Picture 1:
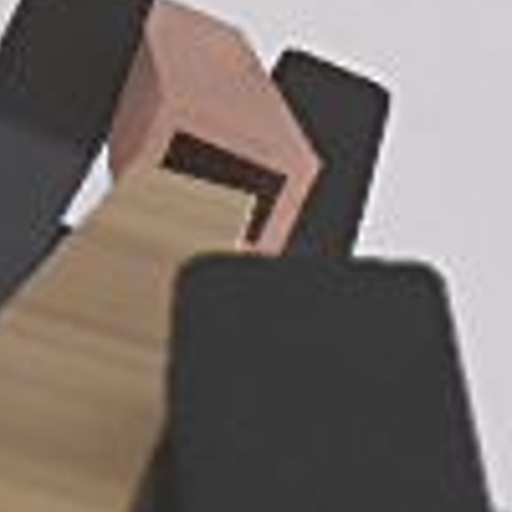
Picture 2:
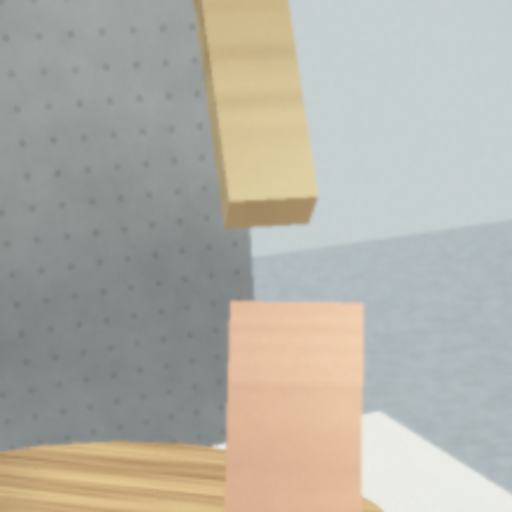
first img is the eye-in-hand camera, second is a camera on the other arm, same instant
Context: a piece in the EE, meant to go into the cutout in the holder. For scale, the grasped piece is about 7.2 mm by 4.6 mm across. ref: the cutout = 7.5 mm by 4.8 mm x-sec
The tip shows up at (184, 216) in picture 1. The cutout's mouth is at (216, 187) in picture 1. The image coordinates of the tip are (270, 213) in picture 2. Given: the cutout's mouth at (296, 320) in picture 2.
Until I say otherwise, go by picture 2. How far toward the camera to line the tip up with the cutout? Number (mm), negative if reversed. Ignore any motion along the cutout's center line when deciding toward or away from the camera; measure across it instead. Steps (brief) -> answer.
Picture 2: tip at (270, 213), cutout at (296, 320)
Picture 1: tip at (184, 216), cutout at (216, 187)
Let g be the gap along the axis, d the offset away from picture 2's camera, and s the offset to the right in picture 2
s ≈ -2.3 mm
In picture 2 it looks 8.6 mm out along the axis: 0.93 g - 0.36 d - 0.01 s = 8.6
In picture 1 it looks -2.3 mm across the axis (right is positive): 0.66 d + 0.75 s = -2.3
Solving: g = 8.9 mm, d = -0.9 mm
Answer: -0.9
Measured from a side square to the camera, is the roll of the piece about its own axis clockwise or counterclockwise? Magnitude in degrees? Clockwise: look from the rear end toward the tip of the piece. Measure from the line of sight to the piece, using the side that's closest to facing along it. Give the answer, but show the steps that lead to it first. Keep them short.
Across its tip, its midline runs from (226, 215) to (313, 210)
Square to the camera, that would run from (226, 220) to (314, 206)
So it's rolled about 12° counterclockwise
Answer: Counterclockwise, 12 deg
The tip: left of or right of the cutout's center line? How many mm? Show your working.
Tip at (270, 213), cutout at (296, 320)
Gap along the axis ≈ 8.9 mm
Pushed straight in, it lands at (268, 316)
Its miss has a component of 28.3 px left
Scale that way ≈ 12.32 px/mm
Offset = 28.3 / 12.32 = 2.3 mm
Answer: Left, 2.3 mm
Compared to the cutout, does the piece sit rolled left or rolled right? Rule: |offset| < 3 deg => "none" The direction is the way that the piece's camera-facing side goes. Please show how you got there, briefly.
Across its tip, its midline runs from (226, 215) to (313, 210)
Matched to the cutout, that would run from (226, 218) to (314, 207)
So it's rolled about 9° right
Answer: Right
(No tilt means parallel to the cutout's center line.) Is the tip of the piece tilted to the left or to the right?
The tip is tilted to the right.
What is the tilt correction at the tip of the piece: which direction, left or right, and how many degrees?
Left, 9°
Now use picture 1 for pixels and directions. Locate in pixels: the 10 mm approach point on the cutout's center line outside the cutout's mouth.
(228, 223)
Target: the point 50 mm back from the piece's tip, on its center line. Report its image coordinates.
(64, 416)
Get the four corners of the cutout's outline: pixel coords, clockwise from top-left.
(176, 128), (289, 176), (255, 247), (144, 199)
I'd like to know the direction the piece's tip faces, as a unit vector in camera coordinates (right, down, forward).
[0.17, -0.16, 0.97]
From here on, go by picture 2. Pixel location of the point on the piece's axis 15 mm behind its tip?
(246, 48)
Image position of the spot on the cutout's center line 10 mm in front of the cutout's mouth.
(298, 205)
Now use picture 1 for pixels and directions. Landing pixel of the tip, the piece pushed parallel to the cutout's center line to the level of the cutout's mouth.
(176, 185)
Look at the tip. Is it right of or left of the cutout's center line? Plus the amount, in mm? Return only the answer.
Left, 2.4 mm
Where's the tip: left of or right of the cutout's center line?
Left
